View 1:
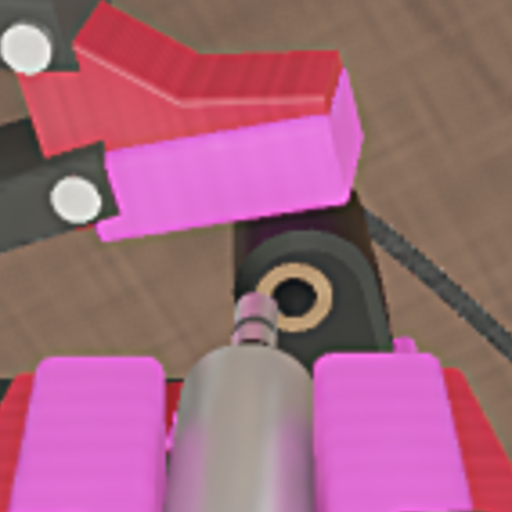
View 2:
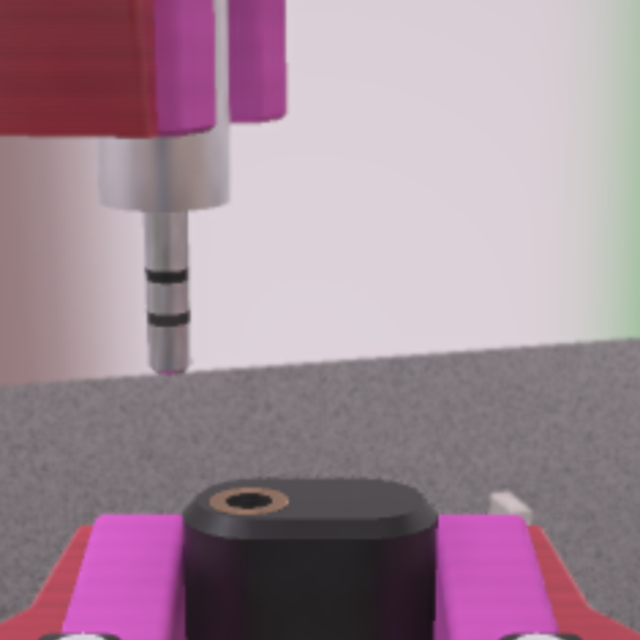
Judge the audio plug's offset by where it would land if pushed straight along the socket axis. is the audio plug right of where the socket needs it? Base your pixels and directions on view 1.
no
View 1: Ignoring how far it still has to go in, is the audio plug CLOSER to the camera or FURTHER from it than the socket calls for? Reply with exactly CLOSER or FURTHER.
CLOSER
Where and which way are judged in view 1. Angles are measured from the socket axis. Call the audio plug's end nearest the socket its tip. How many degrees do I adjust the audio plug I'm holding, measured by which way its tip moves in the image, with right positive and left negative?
-4°
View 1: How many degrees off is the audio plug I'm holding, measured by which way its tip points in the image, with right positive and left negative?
4°
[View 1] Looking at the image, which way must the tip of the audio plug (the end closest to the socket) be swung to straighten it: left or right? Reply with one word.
left
